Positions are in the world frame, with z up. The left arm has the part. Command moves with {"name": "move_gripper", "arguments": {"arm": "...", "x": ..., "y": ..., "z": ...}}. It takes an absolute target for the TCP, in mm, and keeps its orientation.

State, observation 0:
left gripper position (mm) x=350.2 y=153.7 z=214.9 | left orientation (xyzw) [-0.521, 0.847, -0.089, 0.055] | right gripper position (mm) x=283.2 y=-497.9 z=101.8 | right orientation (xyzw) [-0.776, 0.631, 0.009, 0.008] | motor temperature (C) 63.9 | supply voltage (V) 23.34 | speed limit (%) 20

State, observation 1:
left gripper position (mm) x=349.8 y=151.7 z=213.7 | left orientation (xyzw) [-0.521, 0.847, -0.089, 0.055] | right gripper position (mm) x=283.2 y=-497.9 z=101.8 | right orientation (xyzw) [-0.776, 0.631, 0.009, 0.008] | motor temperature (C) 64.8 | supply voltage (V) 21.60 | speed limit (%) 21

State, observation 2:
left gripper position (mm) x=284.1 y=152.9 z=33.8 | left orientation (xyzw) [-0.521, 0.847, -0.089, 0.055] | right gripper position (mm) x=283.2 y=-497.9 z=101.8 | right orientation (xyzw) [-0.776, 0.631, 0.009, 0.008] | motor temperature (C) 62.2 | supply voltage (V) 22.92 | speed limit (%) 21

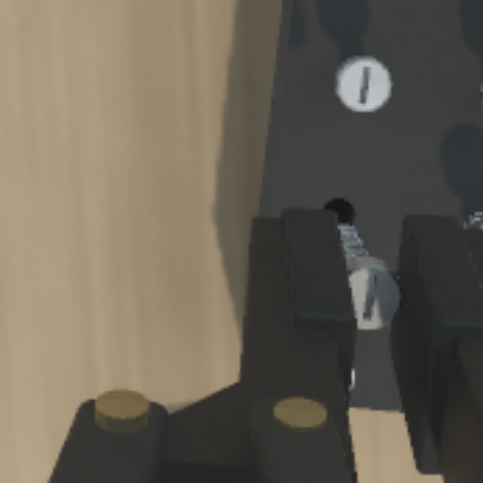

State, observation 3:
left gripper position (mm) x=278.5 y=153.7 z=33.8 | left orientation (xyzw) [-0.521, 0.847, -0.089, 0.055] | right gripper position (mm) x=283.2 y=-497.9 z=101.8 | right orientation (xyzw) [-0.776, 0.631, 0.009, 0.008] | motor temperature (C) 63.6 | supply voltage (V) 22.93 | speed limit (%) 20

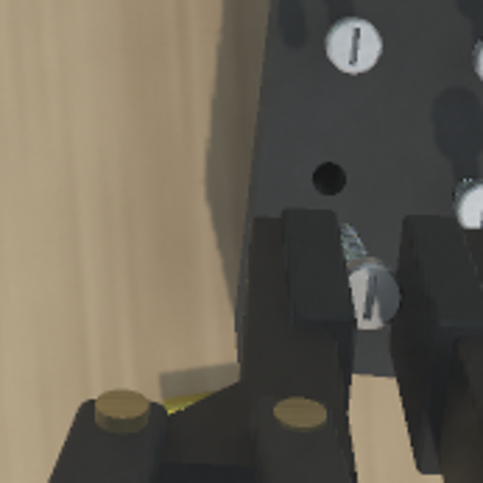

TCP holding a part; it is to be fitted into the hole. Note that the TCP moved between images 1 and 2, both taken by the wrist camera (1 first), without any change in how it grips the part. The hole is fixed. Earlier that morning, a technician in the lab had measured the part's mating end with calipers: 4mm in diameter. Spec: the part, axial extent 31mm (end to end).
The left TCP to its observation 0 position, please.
{"name": "move_gripper", "arguments": {"arm": "left", "x": 350.2, "y": 153.7, "z": 214.9}}
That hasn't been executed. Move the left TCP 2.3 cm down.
{"name": "move_gripper", "arguments": {"arm": "left", "x": 278.5, "y": 153.7, "z": 10.8}}
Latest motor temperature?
63.6 C
